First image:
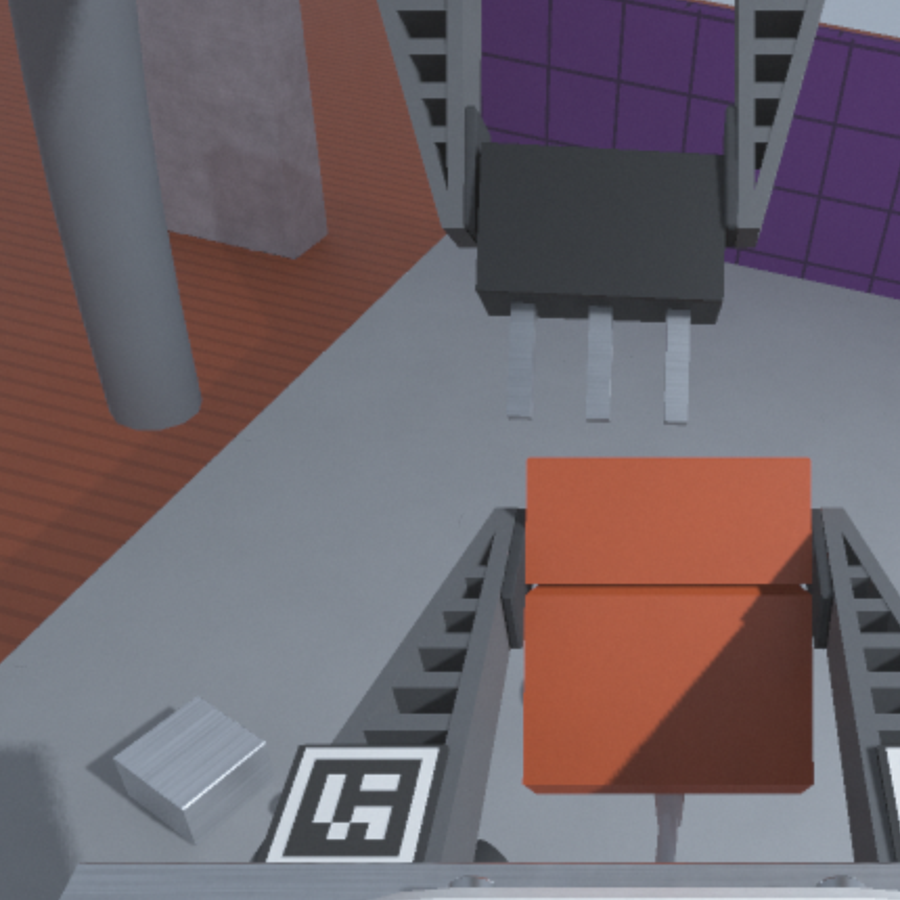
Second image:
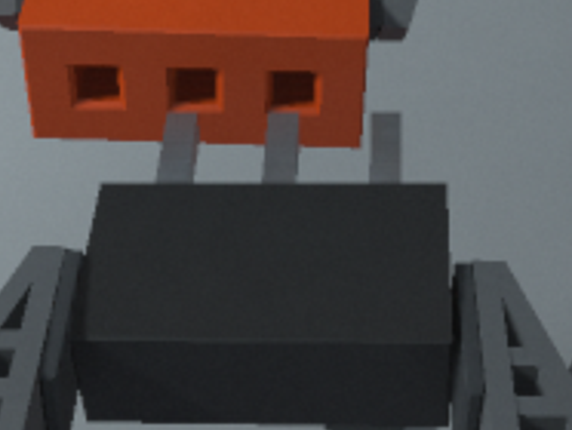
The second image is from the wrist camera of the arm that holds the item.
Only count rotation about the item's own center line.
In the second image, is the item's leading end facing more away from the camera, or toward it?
away
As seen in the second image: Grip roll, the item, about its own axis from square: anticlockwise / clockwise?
anticlockwise
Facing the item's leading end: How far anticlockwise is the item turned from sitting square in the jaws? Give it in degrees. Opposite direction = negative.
-4
